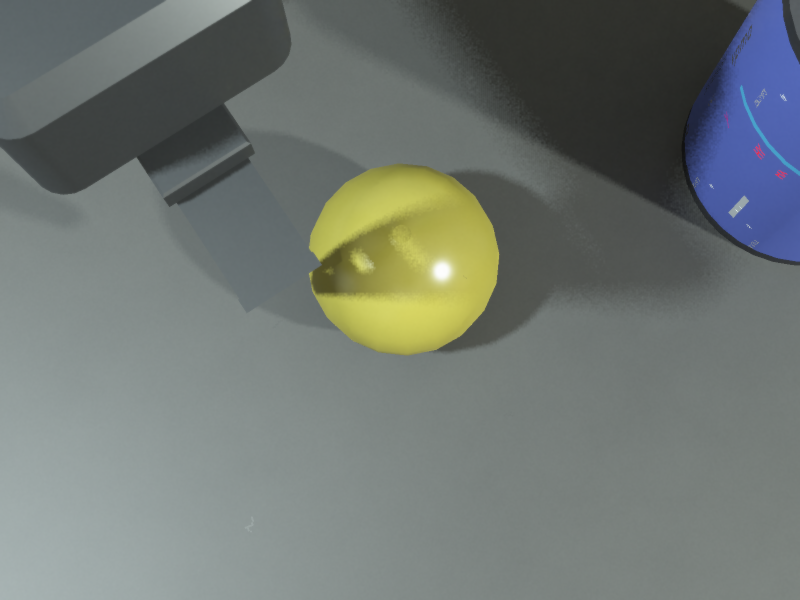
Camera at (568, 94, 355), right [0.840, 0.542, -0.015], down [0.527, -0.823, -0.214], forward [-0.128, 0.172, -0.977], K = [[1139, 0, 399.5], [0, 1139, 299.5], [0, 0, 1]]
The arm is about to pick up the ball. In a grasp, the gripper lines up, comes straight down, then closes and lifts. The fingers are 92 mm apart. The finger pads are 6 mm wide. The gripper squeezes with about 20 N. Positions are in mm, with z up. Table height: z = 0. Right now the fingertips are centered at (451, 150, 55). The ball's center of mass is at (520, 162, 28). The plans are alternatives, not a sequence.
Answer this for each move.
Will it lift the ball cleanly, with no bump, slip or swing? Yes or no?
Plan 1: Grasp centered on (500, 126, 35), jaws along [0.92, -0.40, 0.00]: No
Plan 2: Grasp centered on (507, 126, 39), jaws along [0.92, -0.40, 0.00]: No
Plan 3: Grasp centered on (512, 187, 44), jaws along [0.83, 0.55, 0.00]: No
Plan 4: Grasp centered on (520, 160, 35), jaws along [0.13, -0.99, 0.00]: Yes
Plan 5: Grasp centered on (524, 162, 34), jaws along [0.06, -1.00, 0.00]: Yes
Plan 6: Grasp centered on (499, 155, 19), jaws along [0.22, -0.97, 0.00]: No
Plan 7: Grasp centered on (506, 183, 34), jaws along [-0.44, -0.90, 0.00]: No
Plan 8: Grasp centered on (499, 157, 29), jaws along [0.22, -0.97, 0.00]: No
